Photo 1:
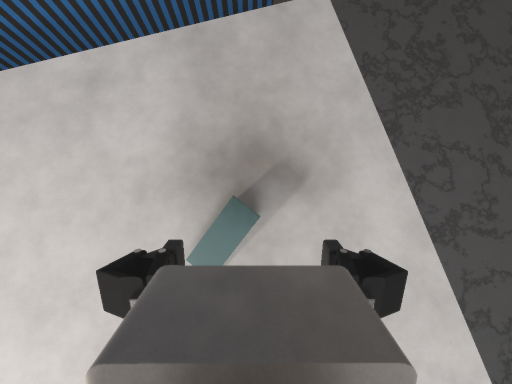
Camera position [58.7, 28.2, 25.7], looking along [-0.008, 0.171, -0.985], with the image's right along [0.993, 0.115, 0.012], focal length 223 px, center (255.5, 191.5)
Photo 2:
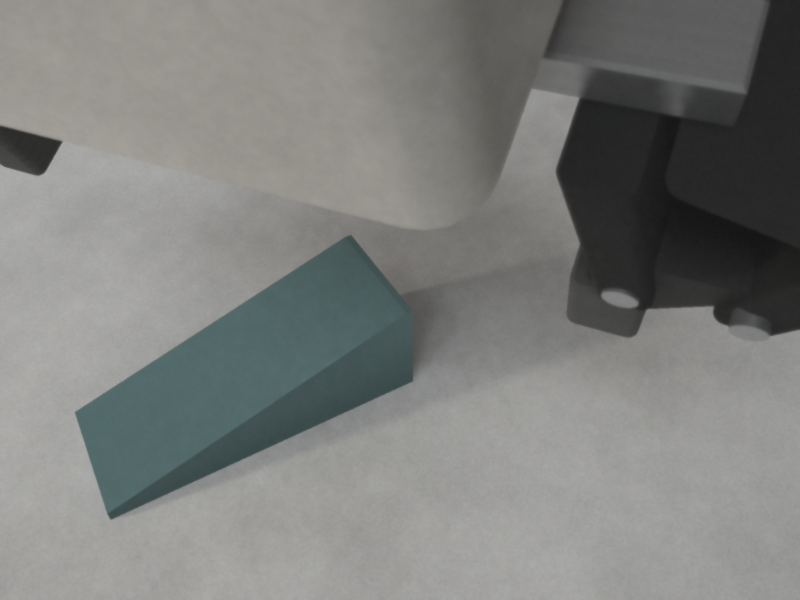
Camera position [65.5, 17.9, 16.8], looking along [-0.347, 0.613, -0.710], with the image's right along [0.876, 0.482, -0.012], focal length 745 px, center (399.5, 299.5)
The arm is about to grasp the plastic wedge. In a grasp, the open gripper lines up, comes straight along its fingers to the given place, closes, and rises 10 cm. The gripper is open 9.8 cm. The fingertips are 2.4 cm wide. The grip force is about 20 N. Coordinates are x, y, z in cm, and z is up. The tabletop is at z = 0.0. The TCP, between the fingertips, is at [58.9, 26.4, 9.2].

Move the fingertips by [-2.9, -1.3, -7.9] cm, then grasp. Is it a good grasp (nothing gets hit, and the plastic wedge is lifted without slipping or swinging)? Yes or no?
No

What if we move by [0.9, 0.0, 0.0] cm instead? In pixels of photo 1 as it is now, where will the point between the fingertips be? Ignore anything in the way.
[266, 257]

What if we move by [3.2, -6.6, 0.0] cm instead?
[288, 363]

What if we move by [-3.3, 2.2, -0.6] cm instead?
[213, 220]

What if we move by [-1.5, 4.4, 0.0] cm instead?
[239, 193]

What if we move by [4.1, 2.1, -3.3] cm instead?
[301, 232]

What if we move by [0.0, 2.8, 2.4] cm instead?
[258, 215]

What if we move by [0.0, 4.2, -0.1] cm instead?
[259, 198]

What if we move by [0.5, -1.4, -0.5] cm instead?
[257, 275]
